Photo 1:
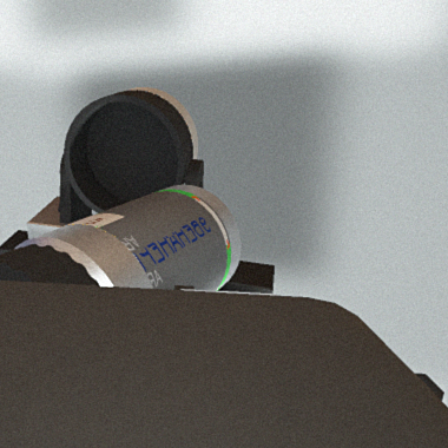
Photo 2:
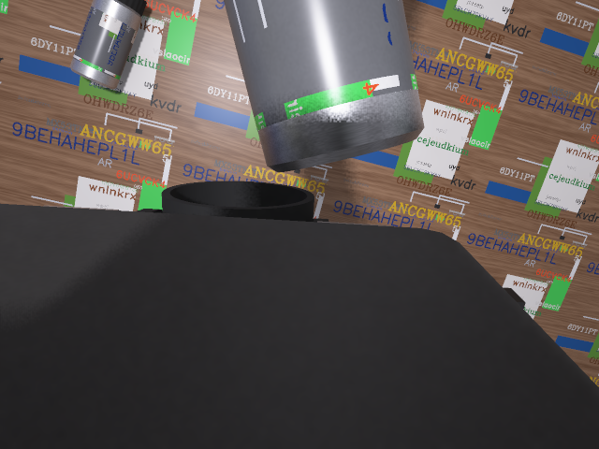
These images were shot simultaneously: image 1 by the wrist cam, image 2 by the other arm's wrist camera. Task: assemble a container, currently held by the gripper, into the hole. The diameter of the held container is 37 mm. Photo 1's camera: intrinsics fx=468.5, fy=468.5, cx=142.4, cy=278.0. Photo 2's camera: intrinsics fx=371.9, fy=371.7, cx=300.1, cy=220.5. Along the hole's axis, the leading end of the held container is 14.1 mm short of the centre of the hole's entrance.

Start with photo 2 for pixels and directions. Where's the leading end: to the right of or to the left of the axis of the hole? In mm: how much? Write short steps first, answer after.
Leading end at (344, 155), hole at (240, 192)
Gap along the axis ≈ 14.1 mm
Pushed straight in, it lands at (340, 213)
Its miss has a component of 99.4 px to the right
Scale that way ≈ 3.68 px/mm
Offset = 99.4 / 3.68 = 27.0 mm
Final answer: right, 27.0 mm

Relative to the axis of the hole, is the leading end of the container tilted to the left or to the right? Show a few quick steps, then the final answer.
Leading end at (344, 155)
30 mm back along its center line: (315, 21)
If it were straight, that would be at (356, 14)
The difference has a component of 39.1 px to the left
At about 4.56 px/mm, that's 39.1 / 4.56 = 8.6 mm
Its tail end leans asin(8.6 / 30) = 17° that way, so its leading end points to the right
Final answer: right

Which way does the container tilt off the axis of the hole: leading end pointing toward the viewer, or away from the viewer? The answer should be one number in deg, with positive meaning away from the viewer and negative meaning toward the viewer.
-4

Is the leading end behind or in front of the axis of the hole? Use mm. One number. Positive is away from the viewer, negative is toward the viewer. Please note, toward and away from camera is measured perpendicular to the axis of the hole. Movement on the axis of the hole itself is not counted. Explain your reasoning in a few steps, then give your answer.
Photo 2: leading end at (344, 155), hole at (240, 192)
Photo 1: leading end at (190, 239), hole at (122, 162)
Let g be the gap along the axis, d the offset away from photo 2's camera, and s the offset to the right in photo 2
s ≈ 27.0 mm
In photo 2 it looks 9.4 mm out along the axis: 0.98 g + 0.18 d - 0.02 s = 9.4
In photo 1 it looks 33.2 mm across the axis (down is positive): -0.81 d + 0.58 s = 33.2
Solving: g = 14.1 mm, d = -21.7 mm
Final answer: -21.7
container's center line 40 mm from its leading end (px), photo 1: (122, 280)
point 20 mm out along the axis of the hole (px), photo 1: (103, 176)
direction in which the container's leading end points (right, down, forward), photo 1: [0.53, -0.33, 0.78]
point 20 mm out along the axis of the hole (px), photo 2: (241, 123)
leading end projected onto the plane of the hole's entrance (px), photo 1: (197, 225)
